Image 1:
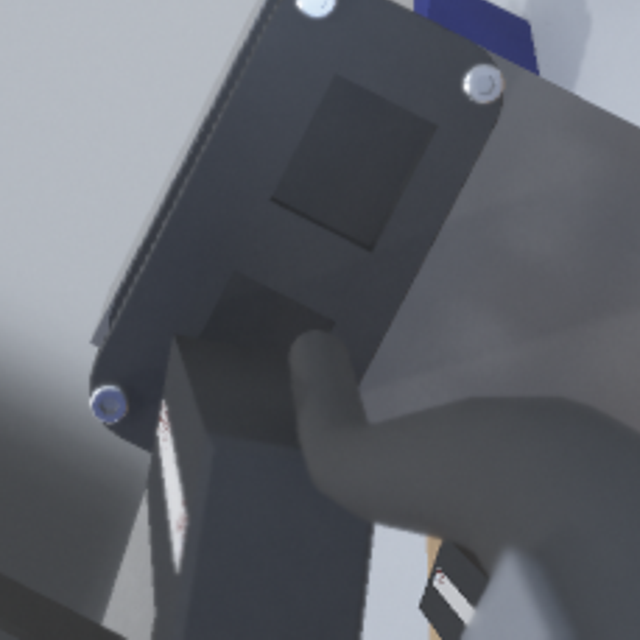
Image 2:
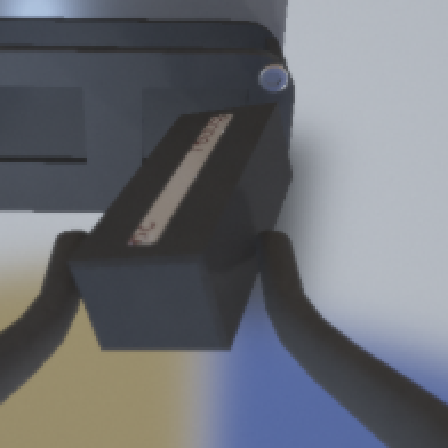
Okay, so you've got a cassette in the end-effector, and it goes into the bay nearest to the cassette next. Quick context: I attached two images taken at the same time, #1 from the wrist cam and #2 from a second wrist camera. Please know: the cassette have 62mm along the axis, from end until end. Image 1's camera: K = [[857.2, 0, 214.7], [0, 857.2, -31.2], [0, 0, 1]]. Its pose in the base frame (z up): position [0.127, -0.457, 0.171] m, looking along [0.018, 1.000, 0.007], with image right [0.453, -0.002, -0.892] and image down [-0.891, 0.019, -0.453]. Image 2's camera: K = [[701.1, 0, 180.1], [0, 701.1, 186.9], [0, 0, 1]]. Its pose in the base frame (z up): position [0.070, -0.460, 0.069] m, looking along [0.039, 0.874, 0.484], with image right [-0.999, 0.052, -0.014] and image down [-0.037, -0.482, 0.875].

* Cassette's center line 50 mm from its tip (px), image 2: (170,265)
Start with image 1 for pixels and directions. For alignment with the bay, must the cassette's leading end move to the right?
Yes
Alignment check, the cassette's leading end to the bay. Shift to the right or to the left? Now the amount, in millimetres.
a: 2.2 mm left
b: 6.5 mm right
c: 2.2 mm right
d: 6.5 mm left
b
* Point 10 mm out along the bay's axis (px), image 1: (253,388)
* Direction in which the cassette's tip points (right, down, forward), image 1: [-0.10, 0.25, 0.96]
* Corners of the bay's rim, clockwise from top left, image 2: (141,87), (248,89), (243,165), (142,164)
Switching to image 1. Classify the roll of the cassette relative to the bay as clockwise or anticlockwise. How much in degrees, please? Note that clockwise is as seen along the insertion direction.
Anticlockwise, 16°
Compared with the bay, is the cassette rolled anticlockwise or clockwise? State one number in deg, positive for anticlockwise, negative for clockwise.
16
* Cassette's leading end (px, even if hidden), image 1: (213,416)
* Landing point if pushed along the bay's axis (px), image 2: (236,136)
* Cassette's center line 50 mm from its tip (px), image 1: (258,532)
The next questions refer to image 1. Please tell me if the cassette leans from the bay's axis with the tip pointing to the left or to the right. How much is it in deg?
Left, 7°
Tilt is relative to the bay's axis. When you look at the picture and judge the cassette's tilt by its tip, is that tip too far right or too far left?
The tip is too far left.
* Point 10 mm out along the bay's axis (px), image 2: (194,146)
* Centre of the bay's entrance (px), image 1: (252,358)
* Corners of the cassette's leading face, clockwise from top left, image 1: (177,339), (272,356), (251,495), (152,478)
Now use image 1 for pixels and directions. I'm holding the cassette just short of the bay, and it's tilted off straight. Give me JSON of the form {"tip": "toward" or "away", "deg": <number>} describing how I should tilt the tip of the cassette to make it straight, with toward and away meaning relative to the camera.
{"tip": "toward", "deg": 16}
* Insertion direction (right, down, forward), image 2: [0.00, -0.48, 0.88]
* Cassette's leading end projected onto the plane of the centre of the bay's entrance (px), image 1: (214,404)
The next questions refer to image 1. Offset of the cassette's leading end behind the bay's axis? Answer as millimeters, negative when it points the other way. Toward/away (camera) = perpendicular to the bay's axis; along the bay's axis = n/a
8.0
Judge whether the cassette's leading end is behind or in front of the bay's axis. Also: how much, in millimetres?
Behind, 8.0 mm
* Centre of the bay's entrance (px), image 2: (193,127)
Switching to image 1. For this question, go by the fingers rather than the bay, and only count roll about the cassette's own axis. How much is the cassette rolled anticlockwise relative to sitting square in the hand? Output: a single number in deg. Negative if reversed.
15
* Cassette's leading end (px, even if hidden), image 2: (237,143)
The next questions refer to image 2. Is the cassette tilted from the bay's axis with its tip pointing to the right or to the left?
Right
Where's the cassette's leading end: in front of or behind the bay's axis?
Behind
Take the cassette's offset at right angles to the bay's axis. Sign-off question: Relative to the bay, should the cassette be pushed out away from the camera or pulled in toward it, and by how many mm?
In toward the camera, 3.5 mm
